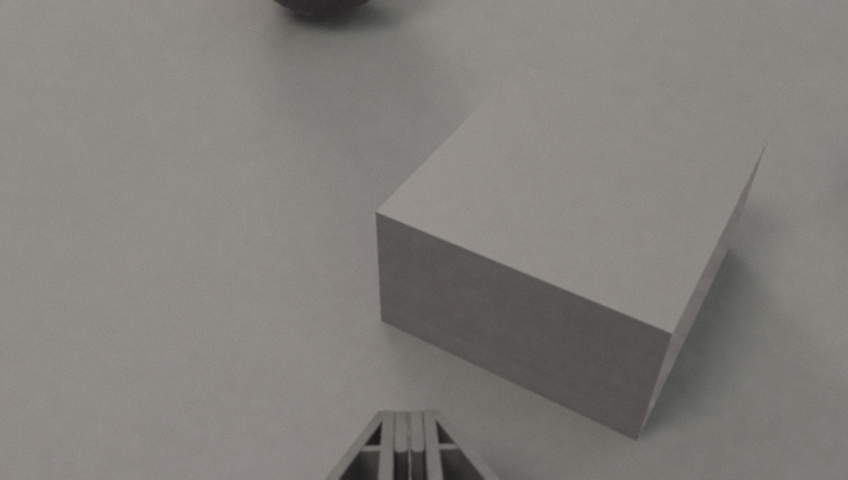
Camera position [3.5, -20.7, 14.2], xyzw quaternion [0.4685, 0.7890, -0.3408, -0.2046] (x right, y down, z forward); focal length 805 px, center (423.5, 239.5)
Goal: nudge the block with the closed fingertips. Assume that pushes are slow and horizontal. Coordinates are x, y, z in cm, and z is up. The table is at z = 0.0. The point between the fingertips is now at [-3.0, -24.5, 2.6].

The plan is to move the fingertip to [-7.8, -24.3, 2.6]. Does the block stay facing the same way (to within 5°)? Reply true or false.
true

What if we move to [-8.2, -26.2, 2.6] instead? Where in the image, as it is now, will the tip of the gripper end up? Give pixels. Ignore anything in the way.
[458, 221]
